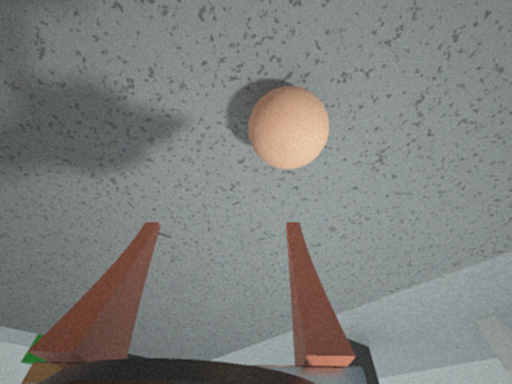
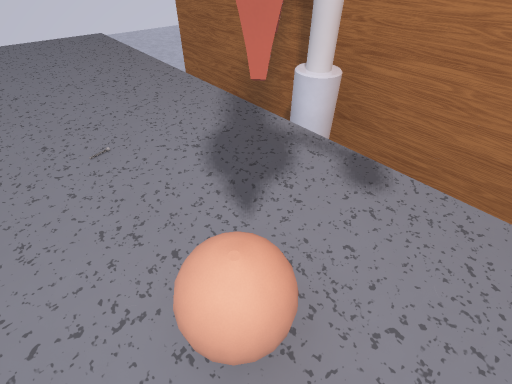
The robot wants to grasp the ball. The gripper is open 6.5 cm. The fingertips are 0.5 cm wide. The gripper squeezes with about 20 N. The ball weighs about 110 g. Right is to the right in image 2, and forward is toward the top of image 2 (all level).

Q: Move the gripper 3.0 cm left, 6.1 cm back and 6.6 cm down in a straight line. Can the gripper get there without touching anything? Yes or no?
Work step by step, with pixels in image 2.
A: Path of the gripper's tip: (267, 49) to (191, 266)
Height above the table: 15.6 cm to 9.0 cm
Nothing is in the way.
Answer: Yes
